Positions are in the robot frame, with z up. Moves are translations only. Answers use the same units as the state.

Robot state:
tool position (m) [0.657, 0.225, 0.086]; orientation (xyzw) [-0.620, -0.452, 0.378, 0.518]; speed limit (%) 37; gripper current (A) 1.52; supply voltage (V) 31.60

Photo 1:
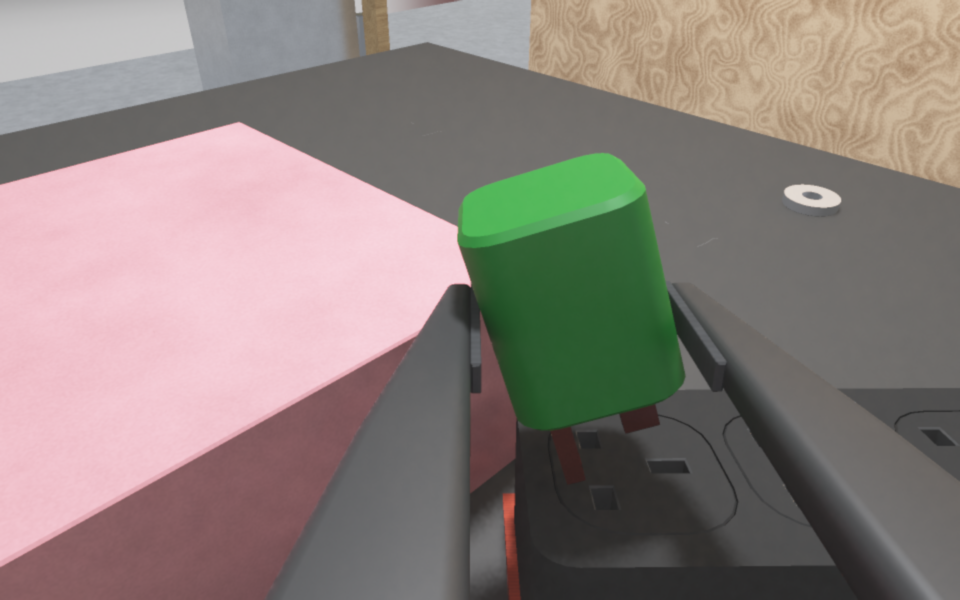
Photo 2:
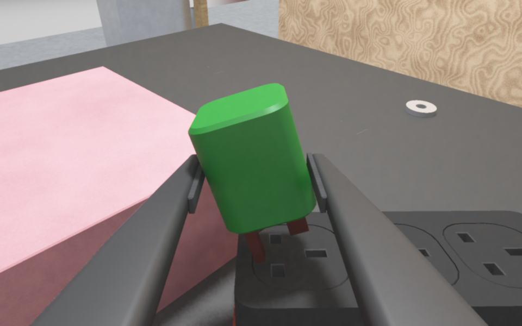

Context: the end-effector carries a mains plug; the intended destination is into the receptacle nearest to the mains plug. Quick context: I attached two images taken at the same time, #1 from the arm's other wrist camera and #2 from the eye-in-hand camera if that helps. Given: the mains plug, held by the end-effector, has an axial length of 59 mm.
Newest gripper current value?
1.52 A
